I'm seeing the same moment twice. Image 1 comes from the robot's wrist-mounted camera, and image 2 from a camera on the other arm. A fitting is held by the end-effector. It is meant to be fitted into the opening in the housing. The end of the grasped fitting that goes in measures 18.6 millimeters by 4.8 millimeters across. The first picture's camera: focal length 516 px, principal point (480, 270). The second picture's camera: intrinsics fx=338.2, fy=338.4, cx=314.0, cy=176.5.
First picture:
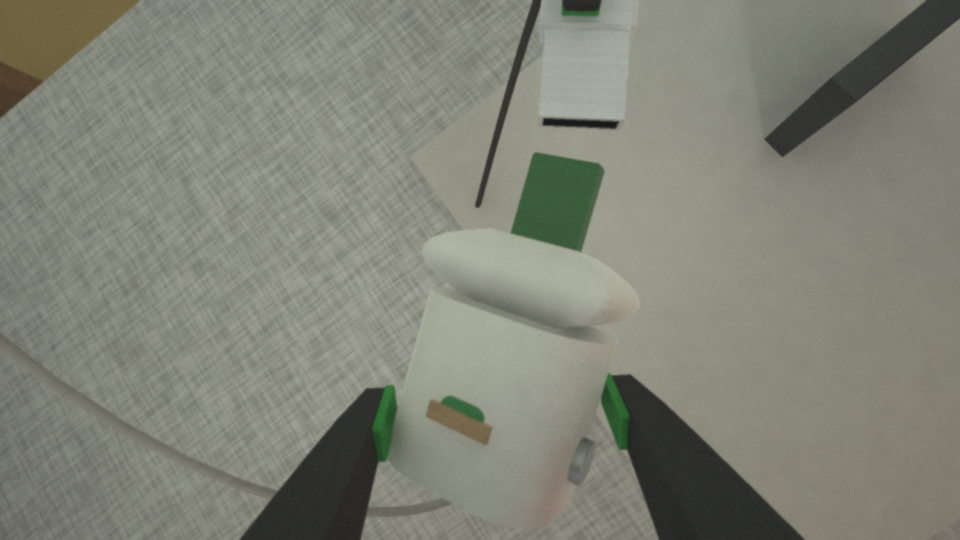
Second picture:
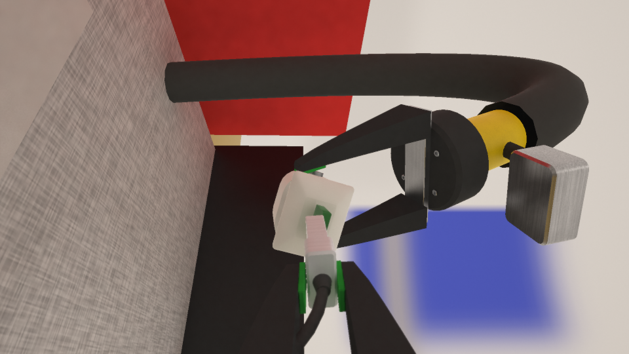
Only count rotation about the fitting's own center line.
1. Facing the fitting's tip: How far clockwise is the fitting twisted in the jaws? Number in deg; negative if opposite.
+27
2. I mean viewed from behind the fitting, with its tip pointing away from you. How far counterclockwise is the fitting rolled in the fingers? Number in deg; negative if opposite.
+27
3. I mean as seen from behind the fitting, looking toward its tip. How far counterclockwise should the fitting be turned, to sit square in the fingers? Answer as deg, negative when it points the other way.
-27
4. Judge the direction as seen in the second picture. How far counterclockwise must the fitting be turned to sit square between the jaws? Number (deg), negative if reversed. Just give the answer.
+27
